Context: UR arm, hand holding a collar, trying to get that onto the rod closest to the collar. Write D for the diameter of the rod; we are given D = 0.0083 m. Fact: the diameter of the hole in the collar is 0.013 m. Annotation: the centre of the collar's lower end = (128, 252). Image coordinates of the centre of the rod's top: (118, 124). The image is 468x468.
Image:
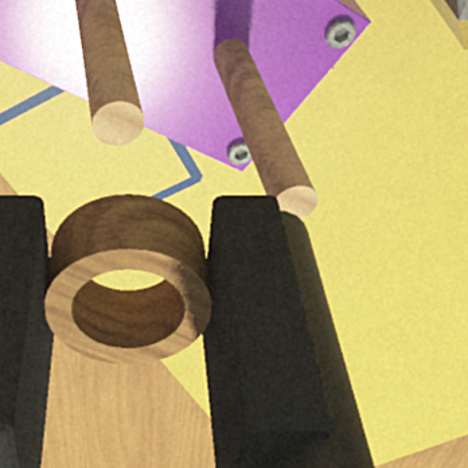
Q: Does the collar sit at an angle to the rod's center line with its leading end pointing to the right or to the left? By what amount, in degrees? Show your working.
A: Leading end at (128, 252)
10 mm back along its center line: (128, 312)
If it were straight, that would be at (138, 314)
The difference has a component of 9.6 px to the left
At about 8.8 px/mm, that's 9.6 / 8.8 = 1.1 mm
Its rear end leans asin(1.1 / 10) = 6° that way, so its leading end points to the right
Final answer: right, 6 degrees
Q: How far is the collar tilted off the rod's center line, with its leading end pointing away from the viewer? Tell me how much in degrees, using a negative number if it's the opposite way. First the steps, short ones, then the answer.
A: If it were straight, the collar would be seen about 45° from end-on
It's seen about 42° from end-on
Its rear end leans 45 - 42 = 3° toward the viewer, so its leading end points away from the viewer
Final answer: 3
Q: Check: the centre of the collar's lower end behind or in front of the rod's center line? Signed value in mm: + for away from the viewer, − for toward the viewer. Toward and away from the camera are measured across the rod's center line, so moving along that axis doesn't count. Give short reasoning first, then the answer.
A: Leading end at (128, 252), rod at (118, 124)
Gap along the axis ≈ 31.5 mm
Pushed straight on, it lands at (104, 111)
Its miss has a component of 14.8 px toward the viewer
Scale that way ≈ 5.37 px/mm
Offset = 14.8 / 5.37 = 2.8 mm
Final answer: -2.8
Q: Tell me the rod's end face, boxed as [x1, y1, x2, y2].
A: [92, 101, 144, 145]
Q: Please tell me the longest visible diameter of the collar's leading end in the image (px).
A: 153 px
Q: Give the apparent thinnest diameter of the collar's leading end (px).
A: 113 px
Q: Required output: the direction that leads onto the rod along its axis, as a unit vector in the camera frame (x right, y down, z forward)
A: [-0.12, -0.68, 0.72]
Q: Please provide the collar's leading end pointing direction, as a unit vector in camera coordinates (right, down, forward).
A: [0.00, -0.66, 0.75]
